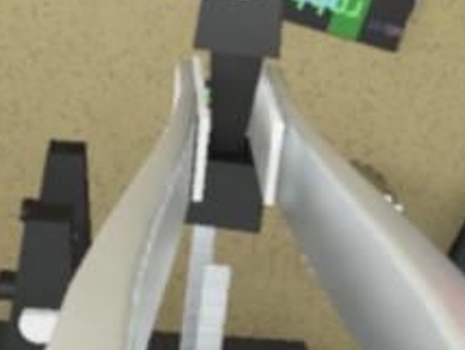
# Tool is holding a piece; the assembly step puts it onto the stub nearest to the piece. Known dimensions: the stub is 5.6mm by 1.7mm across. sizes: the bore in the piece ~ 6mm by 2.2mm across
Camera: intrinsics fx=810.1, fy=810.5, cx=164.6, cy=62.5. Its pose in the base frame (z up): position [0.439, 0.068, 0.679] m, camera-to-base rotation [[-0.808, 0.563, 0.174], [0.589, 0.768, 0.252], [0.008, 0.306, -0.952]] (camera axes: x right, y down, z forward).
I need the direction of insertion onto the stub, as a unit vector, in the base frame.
[0.66, 0.75, 0.00]
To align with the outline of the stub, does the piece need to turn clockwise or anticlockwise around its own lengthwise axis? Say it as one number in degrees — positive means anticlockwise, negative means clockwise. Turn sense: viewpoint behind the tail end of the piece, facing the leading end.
+9
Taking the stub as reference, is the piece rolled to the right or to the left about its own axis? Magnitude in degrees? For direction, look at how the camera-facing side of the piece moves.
left, 9 deg
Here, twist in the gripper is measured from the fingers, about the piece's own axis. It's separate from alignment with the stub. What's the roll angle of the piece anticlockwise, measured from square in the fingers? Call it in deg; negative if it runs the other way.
-9
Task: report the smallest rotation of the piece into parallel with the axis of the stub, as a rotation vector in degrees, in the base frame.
[2, -2, -1]
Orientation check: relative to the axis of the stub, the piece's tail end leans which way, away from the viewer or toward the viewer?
toward
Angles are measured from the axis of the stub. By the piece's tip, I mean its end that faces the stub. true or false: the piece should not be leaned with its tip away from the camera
true
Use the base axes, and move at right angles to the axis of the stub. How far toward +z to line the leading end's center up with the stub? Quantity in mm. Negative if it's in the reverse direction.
+1.0
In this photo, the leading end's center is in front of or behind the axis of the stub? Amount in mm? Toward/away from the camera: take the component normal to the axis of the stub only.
behind, 0.9 mm
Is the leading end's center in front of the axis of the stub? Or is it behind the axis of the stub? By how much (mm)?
behind, 0.9 mm
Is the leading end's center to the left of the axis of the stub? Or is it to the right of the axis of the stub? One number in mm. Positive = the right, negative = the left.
-0.9
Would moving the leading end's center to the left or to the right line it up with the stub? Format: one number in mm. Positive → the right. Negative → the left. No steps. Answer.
+0.9
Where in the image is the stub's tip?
(218, 264)
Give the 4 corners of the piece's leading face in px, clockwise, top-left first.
(183, 191), (263, 202), (260, 235), (175, 222)
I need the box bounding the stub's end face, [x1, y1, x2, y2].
[206, 263, 229, 266]
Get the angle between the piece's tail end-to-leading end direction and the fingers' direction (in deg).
90 deg
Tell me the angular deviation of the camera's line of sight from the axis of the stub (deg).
59 deg
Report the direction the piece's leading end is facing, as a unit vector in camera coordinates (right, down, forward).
[-0.07, 0.93, 0.35]
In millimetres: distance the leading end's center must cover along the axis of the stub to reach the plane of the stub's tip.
11.5 mm
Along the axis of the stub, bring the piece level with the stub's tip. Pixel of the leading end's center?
(214, 261)
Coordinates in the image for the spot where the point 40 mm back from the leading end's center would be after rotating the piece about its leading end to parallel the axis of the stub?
(243, 21)
